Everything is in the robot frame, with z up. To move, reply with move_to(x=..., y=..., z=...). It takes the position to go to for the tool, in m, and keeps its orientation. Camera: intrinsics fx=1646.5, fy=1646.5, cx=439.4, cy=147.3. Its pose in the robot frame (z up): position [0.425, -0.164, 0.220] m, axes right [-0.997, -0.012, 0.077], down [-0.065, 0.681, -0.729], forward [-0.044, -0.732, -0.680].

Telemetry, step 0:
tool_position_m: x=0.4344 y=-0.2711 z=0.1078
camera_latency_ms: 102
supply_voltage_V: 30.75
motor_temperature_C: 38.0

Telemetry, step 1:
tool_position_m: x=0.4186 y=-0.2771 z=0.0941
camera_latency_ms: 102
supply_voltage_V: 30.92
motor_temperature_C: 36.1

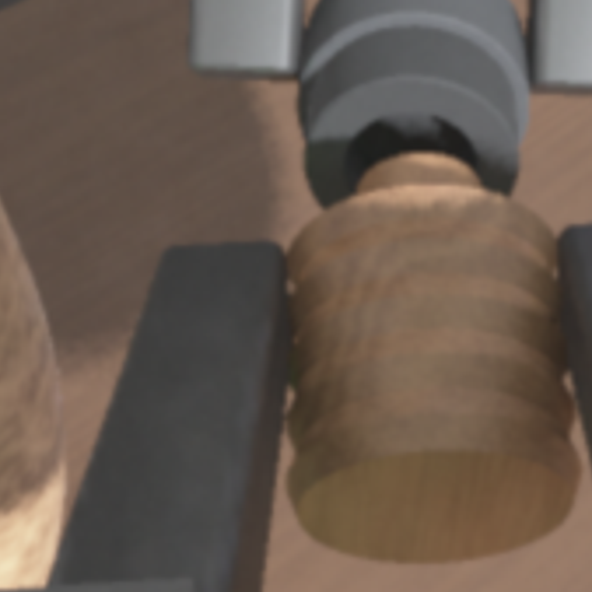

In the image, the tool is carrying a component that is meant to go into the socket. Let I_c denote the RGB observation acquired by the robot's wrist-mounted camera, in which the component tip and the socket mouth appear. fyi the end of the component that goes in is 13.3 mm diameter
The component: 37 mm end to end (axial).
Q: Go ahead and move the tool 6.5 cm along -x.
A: move_to(x=0.3536, y=-0.2771, z=0.0941)
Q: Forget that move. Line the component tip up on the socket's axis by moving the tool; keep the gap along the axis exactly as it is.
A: move_to(x=0.4194, y=-0.2769, z=0.0917)
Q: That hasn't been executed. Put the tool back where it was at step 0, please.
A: move_to(x=0.4344, y=-0.2711, z=0.1078)
